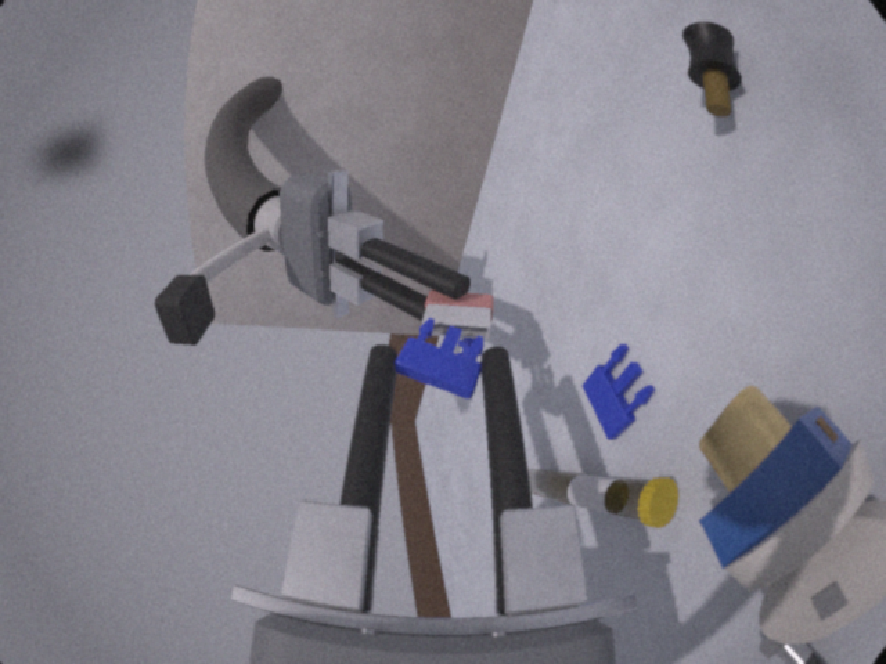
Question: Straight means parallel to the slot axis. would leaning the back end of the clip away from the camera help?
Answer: no
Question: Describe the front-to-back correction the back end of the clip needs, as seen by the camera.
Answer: Leaning toward the camera
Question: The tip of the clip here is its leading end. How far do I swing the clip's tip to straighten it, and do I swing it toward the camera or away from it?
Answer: 8°, away from the camera
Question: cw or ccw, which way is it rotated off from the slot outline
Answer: cw
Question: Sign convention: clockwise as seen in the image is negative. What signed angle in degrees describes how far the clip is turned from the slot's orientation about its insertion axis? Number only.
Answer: -12
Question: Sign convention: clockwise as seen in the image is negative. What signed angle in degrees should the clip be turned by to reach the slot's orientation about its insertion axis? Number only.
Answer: 12
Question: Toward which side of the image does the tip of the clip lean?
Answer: Right
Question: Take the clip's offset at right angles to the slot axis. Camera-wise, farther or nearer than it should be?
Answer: Nearer
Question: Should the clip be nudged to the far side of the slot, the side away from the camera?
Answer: Yes
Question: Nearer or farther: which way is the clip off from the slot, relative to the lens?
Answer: Nearer
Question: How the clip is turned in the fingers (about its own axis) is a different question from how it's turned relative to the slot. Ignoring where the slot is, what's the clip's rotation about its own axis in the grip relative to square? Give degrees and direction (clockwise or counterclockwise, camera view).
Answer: 11° clockwise
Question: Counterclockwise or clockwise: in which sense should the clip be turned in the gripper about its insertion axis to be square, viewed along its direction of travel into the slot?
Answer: Counterclockwise
